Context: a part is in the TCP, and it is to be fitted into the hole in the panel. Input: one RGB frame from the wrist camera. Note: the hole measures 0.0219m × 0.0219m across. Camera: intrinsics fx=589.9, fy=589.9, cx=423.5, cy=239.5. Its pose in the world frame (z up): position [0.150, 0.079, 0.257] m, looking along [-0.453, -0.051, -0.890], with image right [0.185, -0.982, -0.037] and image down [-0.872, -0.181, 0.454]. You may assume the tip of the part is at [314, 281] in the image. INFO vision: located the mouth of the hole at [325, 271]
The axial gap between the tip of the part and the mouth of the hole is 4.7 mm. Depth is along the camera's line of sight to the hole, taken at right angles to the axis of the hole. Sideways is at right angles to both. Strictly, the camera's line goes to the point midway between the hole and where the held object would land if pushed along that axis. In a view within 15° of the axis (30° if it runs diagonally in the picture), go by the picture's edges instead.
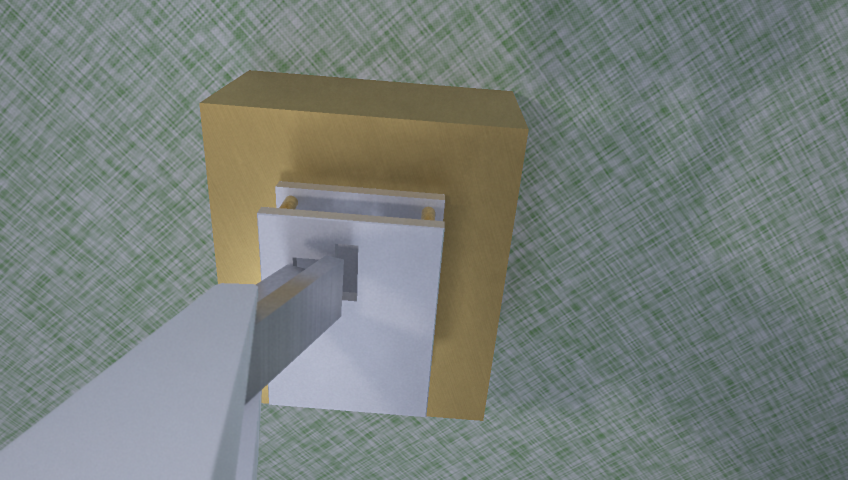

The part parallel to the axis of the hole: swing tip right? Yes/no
No

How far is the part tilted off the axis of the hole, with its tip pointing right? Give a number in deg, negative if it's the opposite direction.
19

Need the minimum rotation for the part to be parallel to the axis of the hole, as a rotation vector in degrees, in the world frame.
[18, -4, 0]

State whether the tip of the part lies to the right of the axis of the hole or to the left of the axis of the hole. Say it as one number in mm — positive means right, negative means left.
-2.2

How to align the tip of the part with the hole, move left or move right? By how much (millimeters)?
Right, 2.2 mm

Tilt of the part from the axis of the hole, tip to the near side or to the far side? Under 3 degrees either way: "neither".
neither

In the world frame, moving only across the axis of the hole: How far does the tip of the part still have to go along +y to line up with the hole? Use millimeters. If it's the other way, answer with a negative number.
-2.6

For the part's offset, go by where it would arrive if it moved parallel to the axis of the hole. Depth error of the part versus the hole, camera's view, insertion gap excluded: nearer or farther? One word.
farther

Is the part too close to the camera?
No.

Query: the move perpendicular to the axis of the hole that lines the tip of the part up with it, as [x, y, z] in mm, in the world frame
[1.6, -2.6, 0.0]
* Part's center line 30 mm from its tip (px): [262, 320]
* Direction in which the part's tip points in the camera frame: [0.33, -0.31, 0.89]
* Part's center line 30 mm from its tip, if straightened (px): [293, 335]
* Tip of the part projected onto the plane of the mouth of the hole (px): [317, 274]
